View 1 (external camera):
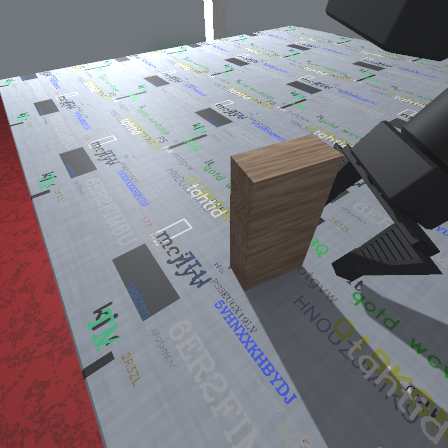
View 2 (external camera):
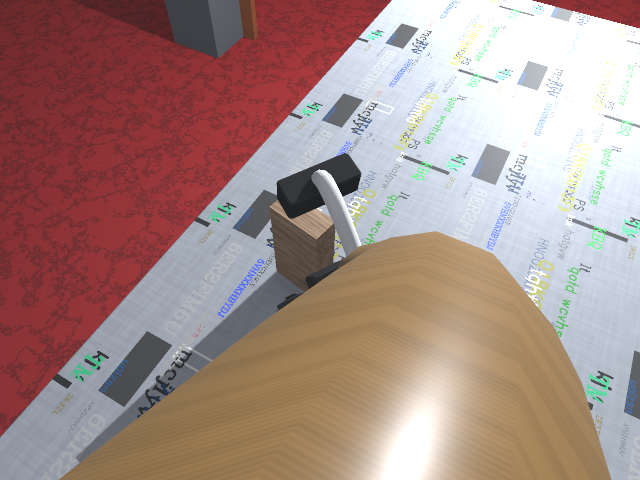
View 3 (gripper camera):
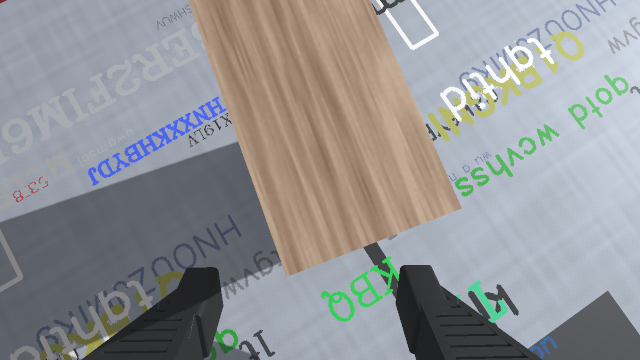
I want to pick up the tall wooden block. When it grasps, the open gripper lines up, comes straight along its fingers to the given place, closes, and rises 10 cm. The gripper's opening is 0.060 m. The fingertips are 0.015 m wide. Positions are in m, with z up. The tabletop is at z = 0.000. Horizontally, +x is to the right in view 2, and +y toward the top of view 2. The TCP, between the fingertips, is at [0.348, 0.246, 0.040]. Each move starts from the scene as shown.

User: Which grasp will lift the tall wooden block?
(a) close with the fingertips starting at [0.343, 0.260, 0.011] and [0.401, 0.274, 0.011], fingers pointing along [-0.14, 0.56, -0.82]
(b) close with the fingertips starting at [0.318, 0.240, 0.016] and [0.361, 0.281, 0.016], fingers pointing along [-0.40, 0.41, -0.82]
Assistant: (b)
